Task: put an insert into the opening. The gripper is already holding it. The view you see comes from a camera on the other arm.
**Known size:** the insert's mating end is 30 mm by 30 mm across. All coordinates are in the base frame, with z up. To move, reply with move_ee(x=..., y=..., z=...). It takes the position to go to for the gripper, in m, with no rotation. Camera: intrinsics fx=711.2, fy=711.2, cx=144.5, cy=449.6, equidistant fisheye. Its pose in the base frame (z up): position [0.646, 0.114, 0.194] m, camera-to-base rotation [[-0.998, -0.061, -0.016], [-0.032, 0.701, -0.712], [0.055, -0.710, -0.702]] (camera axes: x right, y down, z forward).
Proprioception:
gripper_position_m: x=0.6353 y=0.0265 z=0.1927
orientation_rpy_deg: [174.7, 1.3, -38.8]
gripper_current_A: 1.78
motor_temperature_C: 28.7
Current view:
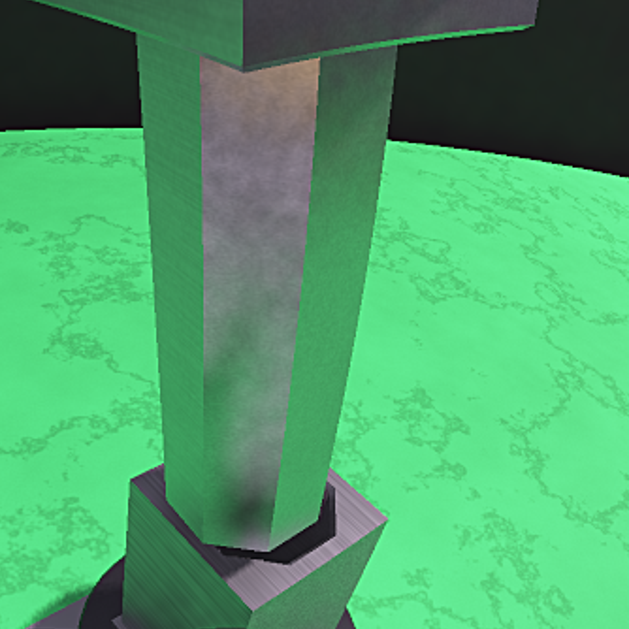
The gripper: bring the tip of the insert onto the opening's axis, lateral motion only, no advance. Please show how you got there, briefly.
Now at x=0.6353 y=0.0265 z=0.1927
Move by x=-0.0051 y=-0.0042 z=0.0000
x: 0.6353 - 0.0051 = 0.6302
y: 0.0265 - 0.0042 = 0.0223
z: 0.1927 + 0.0000 = 0.1927
So: move_ee(x=0.6302, y=0.0223, z=0.1927)
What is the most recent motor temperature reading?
28.7 C
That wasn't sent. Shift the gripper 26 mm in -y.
move_ee(x=0.6353, y=0.0005, z=0.1927)
